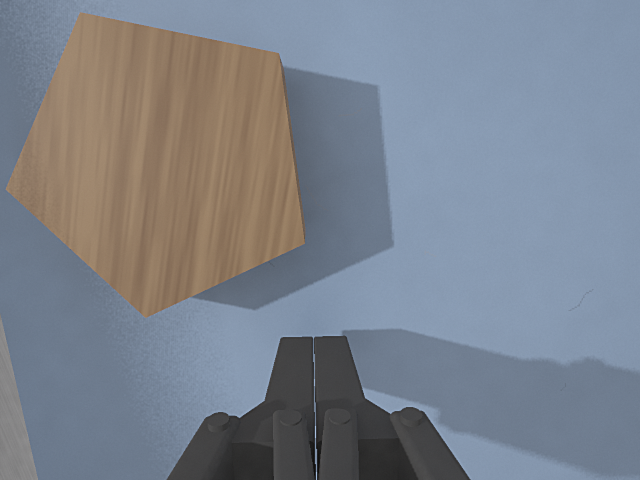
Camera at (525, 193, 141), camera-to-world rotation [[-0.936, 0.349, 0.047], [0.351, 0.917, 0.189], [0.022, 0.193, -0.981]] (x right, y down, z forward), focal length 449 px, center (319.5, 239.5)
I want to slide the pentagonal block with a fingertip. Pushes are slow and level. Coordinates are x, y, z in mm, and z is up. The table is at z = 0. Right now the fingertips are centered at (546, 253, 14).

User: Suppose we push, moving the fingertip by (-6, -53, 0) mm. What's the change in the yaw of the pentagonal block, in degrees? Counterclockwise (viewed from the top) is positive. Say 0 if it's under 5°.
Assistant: 21

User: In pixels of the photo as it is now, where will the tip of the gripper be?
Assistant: (267, 193)
